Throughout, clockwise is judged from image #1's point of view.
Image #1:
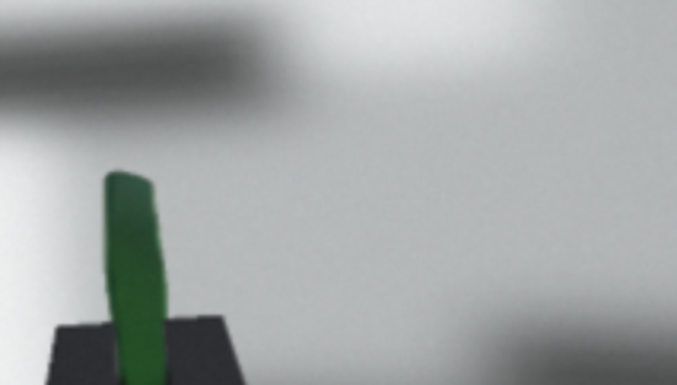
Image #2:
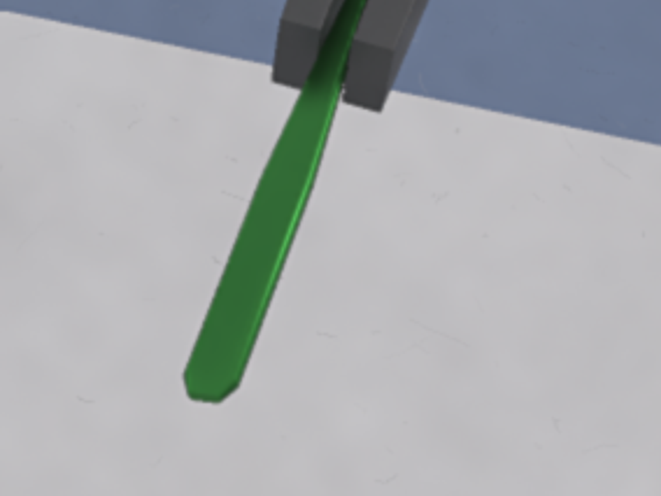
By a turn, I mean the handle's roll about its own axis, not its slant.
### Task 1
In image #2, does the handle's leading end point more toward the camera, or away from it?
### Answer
toward

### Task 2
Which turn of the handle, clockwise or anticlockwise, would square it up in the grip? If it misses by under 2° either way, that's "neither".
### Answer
anticlockwise

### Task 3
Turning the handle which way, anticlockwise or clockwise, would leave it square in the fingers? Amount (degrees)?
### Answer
anticlockwise, 19°
